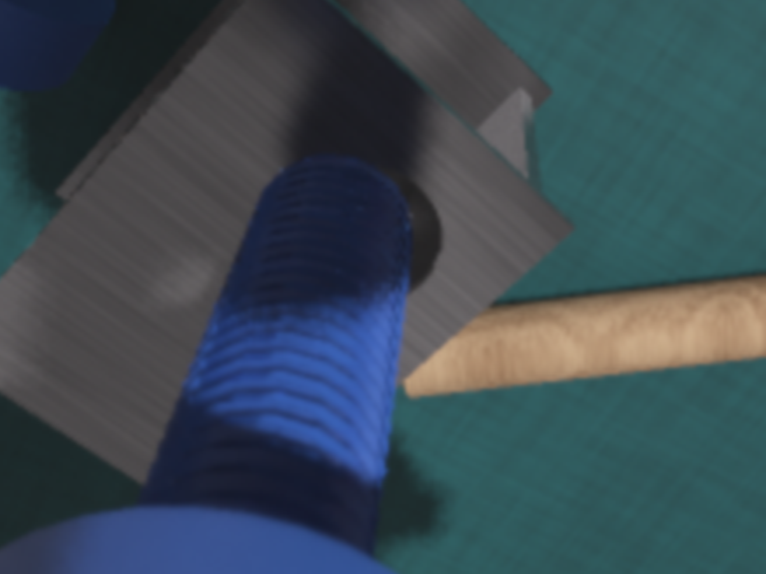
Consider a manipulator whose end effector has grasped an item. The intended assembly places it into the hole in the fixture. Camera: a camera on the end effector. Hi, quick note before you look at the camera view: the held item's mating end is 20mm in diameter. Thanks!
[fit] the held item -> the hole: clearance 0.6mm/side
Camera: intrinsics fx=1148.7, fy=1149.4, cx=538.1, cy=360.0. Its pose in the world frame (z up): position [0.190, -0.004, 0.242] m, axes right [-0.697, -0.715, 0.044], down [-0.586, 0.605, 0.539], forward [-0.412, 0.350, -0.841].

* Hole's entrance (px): (365, 236)
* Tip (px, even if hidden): (335, 224)
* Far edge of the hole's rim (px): (350, 302)
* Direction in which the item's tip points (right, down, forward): [-0.04, -0.54, 0.84]
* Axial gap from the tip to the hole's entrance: 10.6 mm
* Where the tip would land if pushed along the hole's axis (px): (344, 189)
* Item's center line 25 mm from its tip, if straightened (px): (311, 326)

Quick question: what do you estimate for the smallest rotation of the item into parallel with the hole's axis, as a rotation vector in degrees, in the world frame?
[0, 0, 0]

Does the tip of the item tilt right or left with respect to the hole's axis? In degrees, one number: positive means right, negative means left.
0

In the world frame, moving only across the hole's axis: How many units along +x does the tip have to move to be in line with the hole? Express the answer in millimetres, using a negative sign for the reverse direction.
-6.6

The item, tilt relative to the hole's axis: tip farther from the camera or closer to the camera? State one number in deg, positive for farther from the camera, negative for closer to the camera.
0

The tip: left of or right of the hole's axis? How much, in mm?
4.0 mm left

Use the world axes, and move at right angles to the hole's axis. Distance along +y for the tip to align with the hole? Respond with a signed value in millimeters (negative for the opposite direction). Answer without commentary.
3.3

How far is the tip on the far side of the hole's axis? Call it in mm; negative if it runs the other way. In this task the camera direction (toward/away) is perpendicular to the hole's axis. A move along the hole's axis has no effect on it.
-6.2
